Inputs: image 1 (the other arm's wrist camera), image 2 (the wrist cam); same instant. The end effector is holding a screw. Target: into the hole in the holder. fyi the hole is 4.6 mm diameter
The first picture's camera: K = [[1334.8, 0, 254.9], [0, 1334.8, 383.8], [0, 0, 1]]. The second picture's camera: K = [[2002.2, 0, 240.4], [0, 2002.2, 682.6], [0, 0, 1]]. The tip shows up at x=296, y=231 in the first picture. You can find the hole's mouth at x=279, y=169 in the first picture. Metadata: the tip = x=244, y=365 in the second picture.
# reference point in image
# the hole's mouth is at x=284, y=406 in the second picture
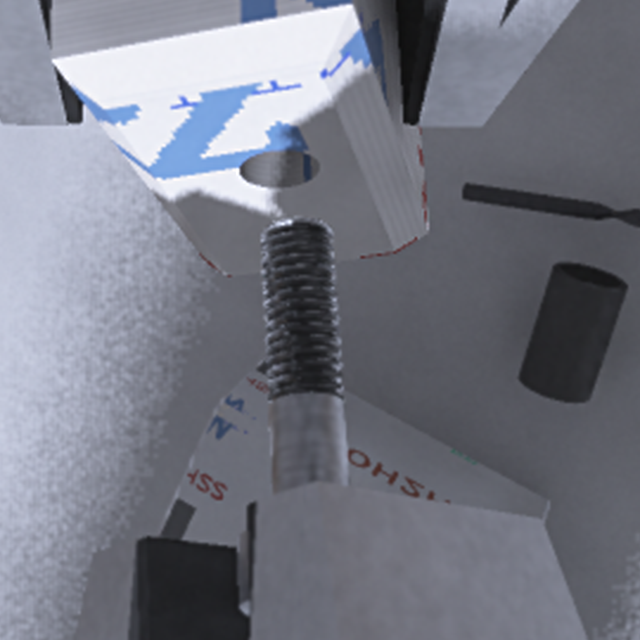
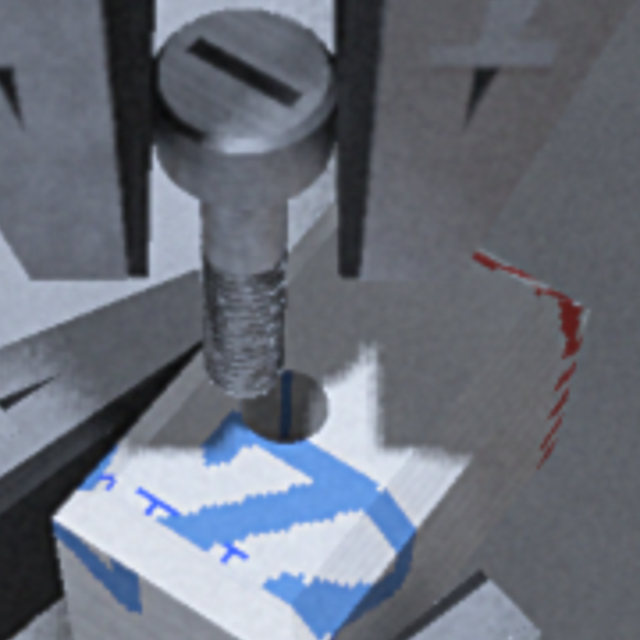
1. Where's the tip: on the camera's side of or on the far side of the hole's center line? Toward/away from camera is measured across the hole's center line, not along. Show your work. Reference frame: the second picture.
The second picture: tip at x=244, y=365, hole at x=284, y=406
The first picture: tip at x=296, y=231, hole at x=279, y=169
Let g be the gap along the axis, d the offset away from the second picture's camera, and s the offset to the right in the second picture
s ≈ -2.1 mm
In the second picture it looks 1.9 mm out along the axis: 0.55 g + 0.83 d + 0.02 s = 1.9
In the first picture it looks 3.3 mm out along the axis: 0.89 g + 0.31 d + 0.34 s = 3.3
Solving: g = 4.8 mm, d = -0.8 mm
Answer: camera's side
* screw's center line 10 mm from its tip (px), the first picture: x=306, y=410
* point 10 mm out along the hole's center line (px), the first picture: x=287, y=336
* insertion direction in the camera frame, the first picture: [-0.04, -0.95, 0.31]
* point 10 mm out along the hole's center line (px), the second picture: x=288, y=287
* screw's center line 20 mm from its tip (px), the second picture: x=244, y=77
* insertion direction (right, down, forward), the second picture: [0.00, 0.44, 0.90]
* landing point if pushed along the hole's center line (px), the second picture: x=244, y=420
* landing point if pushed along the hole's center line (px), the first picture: x=292, y=150

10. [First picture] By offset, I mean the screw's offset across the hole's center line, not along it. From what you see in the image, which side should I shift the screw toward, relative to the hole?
The left

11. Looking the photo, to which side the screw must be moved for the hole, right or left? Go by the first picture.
Left
